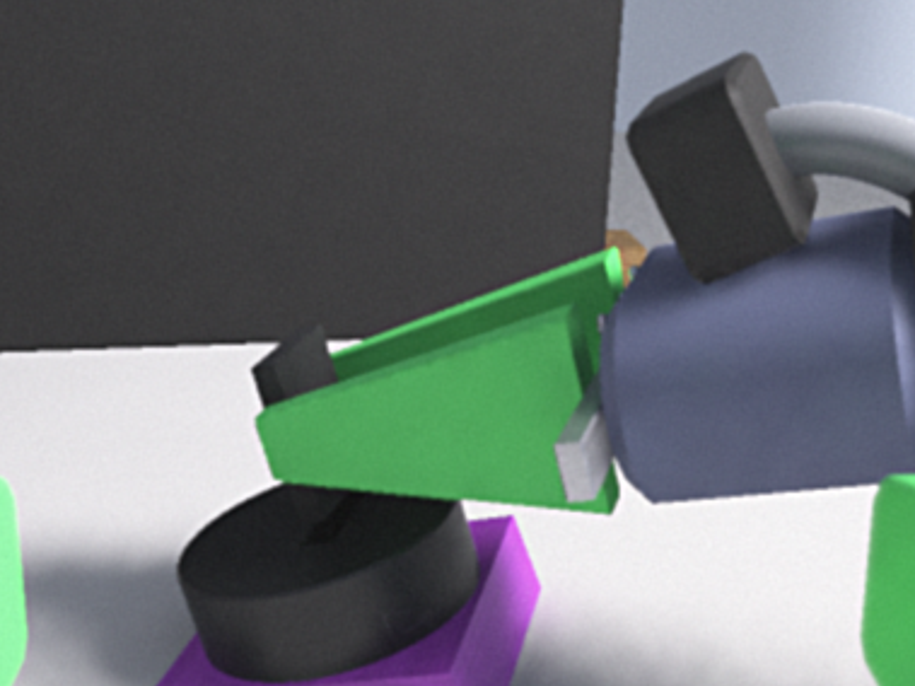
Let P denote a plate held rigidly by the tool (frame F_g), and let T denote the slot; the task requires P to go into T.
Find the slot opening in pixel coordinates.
[335, 515]
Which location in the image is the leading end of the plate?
[334, 497]
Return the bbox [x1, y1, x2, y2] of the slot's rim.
[301, 487, 367, 544]
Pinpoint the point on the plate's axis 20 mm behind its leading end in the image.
[311, 425]
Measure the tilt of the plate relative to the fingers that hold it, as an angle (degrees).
90
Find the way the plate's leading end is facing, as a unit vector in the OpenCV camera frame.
[0.26, 0.91, 0.33]
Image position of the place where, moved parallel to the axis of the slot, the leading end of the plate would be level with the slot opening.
[337, 508]
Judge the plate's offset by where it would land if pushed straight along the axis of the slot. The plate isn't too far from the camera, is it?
Yes, it is.
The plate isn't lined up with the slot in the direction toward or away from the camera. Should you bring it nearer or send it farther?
Nearer
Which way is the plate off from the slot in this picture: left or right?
right
